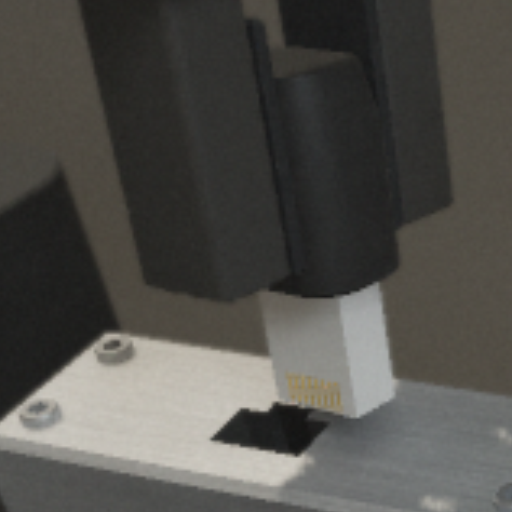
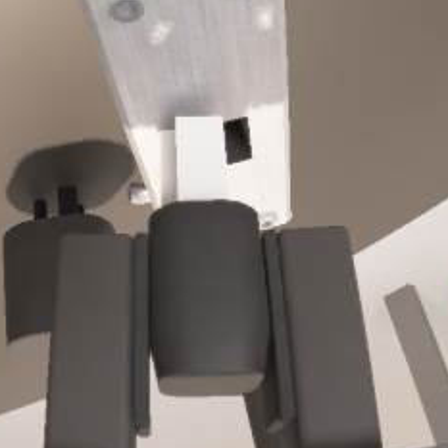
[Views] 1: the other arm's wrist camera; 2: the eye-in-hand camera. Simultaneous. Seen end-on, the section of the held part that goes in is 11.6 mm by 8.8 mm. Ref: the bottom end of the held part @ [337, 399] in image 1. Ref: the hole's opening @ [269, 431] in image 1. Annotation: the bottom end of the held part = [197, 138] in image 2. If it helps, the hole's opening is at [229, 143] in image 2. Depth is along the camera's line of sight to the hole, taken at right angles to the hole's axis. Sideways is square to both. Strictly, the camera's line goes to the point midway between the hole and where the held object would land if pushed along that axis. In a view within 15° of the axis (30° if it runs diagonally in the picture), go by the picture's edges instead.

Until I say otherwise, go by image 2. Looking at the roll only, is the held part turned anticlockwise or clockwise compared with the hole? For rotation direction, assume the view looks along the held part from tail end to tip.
Clockwise

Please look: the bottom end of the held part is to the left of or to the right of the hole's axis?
Left

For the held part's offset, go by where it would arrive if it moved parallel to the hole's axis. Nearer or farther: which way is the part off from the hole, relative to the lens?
Nearer

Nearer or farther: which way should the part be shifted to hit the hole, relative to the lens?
Farther
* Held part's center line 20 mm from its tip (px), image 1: [308, 227]
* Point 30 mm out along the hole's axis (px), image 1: [195, 184]
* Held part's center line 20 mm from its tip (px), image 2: [203, 261]
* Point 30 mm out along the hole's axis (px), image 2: [279, 315]
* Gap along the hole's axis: 2 mm
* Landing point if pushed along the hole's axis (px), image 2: [194, 126]
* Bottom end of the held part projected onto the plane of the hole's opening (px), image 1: [341, 417]

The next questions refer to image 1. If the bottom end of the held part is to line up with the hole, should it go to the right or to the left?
Left

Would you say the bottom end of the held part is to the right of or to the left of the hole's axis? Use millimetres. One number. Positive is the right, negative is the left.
8
